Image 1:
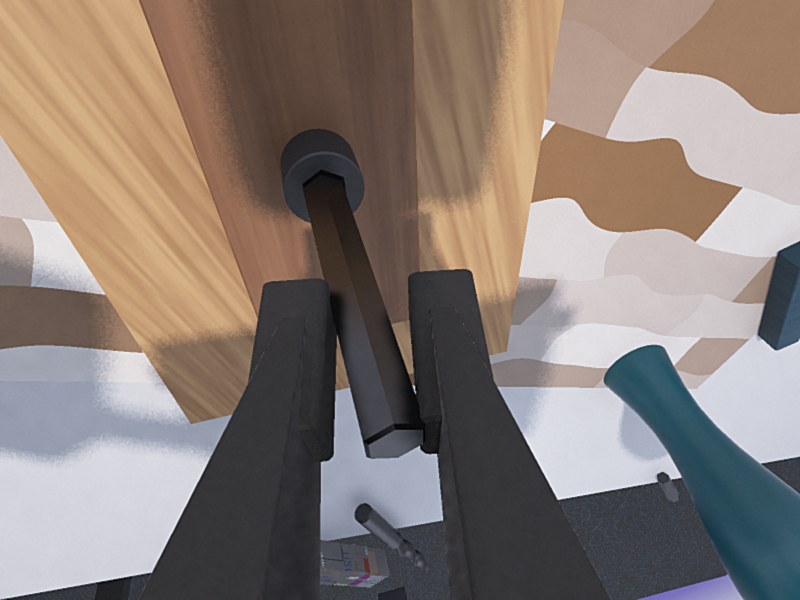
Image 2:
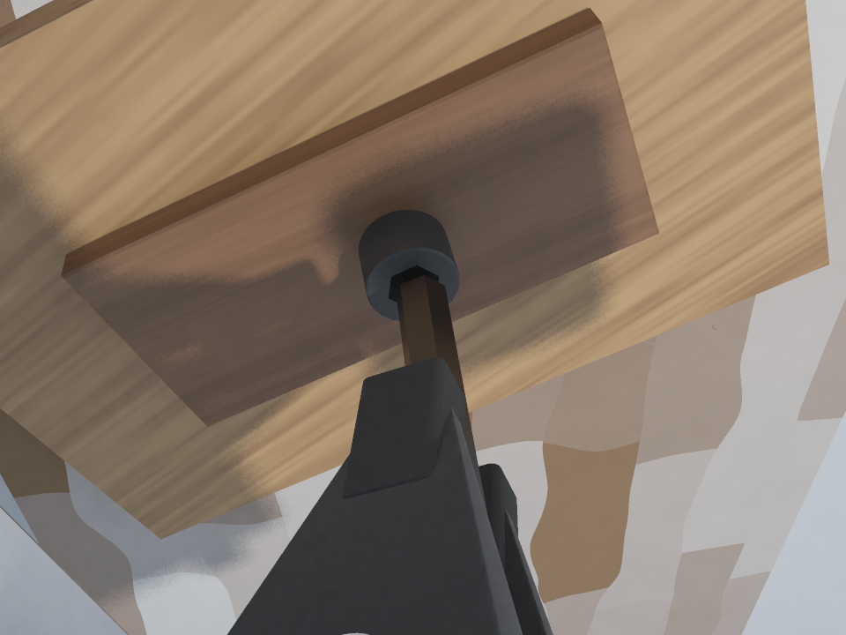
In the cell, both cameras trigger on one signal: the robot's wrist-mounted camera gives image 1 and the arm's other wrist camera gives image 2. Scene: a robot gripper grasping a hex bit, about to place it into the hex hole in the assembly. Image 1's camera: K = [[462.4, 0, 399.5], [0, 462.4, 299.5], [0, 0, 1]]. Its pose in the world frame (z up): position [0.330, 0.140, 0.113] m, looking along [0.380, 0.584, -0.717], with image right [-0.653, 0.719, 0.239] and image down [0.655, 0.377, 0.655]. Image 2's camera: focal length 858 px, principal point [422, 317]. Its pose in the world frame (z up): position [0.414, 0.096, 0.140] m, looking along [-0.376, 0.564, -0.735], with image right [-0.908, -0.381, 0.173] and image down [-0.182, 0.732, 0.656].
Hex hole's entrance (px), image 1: [325, 191]
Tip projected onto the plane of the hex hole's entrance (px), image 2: [418, 283]
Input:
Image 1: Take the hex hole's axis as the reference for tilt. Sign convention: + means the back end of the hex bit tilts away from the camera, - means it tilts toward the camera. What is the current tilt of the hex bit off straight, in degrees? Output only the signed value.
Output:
+5
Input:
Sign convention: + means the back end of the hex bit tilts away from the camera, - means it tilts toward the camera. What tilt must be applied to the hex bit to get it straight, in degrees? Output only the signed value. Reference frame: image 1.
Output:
-5
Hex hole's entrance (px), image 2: [413, 287]
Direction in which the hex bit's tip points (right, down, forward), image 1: [-0.27, -0.71, 0.65]
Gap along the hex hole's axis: 2.4 mm
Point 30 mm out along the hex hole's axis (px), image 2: [447, 417]
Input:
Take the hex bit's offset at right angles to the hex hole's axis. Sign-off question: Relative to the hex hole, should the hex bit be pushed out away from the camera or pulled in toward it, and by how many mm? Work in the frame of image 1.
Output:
Out away from the camera, 1.1 mm
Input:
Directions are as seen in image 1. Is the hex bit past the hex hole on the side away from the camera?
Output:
No
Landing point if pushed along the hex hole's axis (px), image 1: [322, 187]
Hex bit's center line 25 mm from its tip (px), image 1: [348, 279]
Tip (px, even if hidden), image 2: [420, 292]
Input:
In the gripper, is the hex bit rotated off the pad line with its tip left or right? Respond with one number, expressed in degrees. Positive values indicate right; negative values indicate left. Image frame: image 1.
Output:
-12
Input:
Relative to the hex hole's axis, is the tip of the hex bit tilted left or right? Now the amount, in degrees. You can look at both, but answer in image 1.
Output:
1° left
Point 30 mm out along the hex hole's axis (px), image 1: [349, 285]
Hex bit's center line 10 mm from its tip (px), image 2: [427, 334]
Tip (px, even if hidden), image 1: [323, 192]
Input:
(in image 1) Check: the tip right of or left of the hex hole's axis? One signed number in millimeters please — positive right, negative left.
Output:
-0.4
